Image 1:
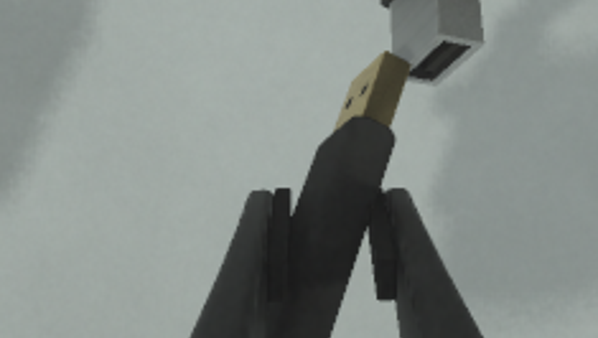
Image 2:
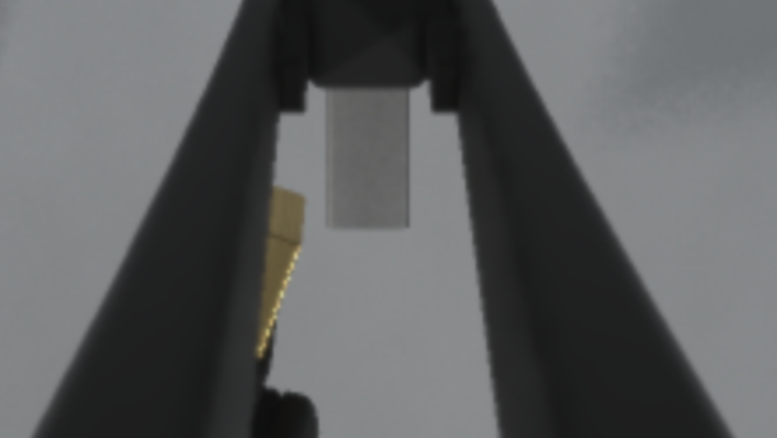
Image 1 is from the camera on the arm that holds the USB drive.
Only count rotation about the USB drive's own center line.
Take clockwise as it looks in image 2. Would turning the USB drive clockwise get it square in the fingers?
yes
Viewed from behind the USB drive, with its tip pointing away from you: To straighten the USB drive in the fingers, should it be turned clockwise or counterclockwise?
counterclockwise
